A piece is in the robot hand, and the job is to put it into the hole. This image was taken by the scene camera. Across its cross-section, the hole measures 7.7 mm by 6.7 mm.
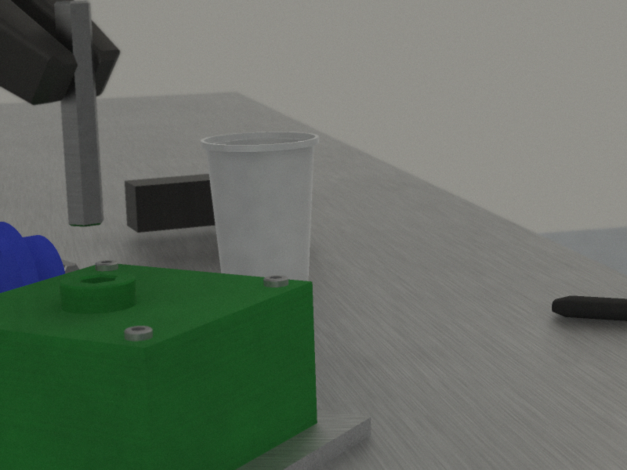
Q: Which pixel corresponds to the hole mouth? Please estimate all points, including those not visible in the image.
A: [97, 278]
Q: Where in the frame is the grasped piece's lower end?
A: [86, 224]
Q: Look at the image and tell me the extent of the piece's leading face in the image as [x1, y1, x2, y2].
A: [71, 221, 101, 226]
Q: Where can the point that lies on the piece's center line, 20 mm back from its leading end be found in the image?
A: [80, 122]
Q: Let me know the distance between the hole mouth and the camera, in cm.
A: 28.0 cm
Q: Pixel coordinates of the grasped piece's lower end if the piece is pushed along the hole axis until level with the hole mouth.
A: [89, 278]
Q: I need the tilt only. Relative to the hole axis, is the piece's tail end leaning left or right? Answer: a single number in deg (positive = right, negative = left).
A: 0
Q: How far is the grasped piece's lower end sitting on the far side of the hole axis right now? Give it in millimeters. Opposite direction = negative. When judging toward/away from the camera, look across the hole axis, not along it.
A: 1
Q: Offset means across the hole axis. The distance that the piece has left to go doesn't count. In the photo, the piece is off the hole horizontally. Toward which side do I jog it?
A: The right side
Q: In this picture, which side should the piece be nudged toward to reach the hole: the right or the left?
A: It should be nudged toward the right.
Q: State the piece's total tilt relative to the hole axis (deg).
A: 0
